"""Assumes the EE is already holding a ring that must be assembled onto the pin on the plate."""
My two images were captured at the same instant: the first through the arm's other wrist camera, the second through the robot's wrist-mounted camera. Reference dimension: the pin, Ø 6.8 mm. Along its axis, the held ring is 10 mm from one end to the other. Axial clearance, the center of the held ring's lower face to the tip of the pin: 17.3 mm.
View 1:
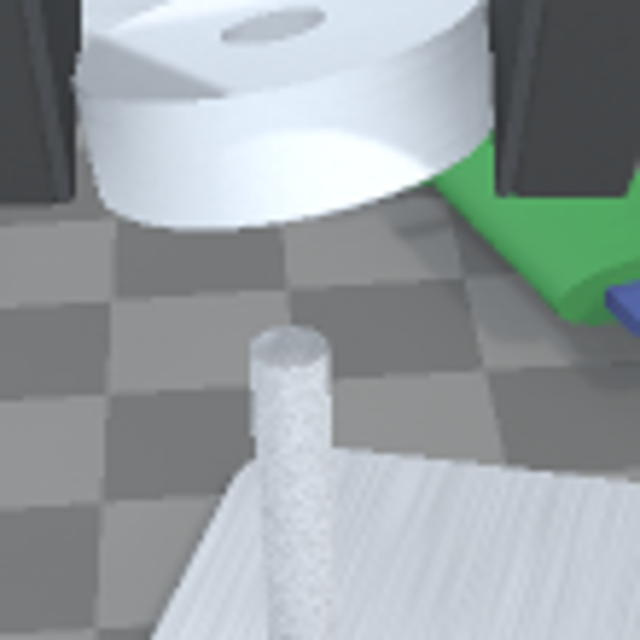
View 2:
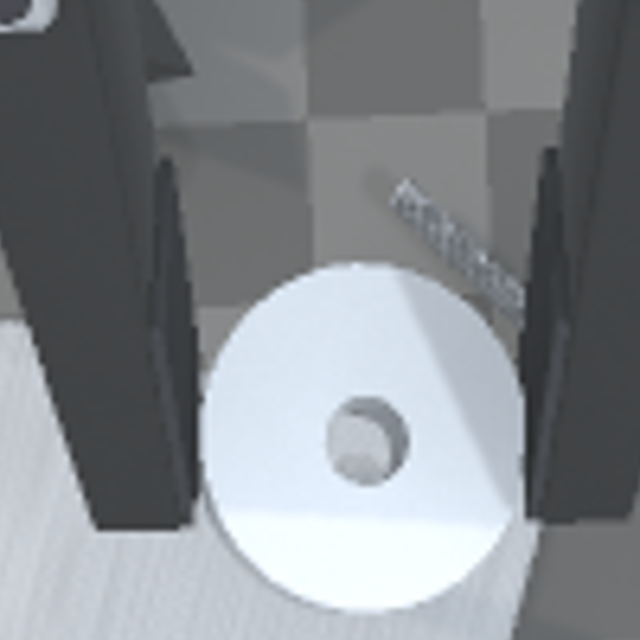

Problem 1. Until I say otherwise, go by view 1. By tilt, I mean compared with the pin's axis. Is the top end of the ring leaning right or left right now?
Left

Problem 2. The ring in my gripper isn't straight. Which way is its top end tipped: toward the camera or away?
Away from the camera.

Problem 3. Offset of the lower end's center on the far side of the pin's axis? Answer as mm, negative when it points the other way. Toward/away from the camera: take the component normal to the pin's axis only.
1.1

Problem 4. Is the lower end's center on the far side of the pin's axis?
yes
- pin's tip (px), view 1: [288, 347]
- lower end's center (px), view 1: [295, 149]
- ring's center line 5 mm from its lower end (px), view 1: [284, 87]
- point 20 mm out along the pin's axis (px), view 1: [278, 123]
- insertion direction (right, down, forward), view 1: [0.06, 0.74, 0.67]
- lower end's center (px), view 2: [350, 454]
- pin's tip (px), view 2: [357, 483]
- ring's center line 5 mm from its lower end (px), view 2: [358, 448]
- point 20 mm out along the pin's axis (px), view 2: [363, 436]
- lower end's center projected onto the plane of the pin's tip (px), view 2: [346, 493]
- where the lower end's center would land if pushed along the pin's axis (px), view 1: [303, 339]
